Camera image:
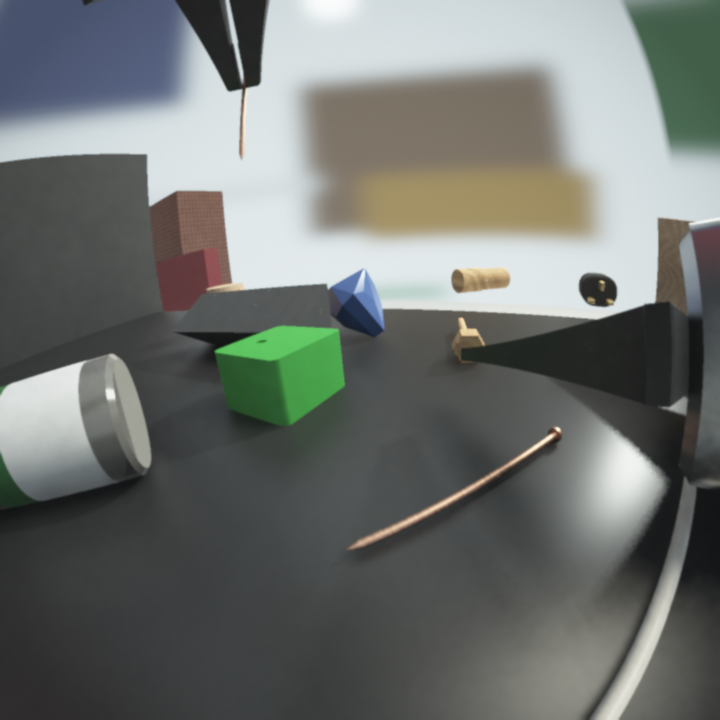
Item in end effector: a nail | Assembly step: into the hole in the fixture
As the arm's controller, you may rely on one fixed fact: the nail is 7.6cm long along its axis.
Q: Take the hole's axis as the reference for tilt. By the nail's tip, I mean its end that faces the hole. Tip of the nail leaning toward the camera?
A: Yes

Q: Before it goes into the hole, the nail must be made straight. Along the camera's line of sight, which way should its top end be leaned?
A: Toward the camera

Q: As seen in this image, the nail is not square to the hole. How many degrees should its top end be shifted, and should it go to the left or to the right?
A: 3 degrees, to the left

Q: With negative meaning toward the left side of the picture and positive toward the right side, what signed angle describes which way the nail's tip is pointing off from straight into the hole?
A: -3°
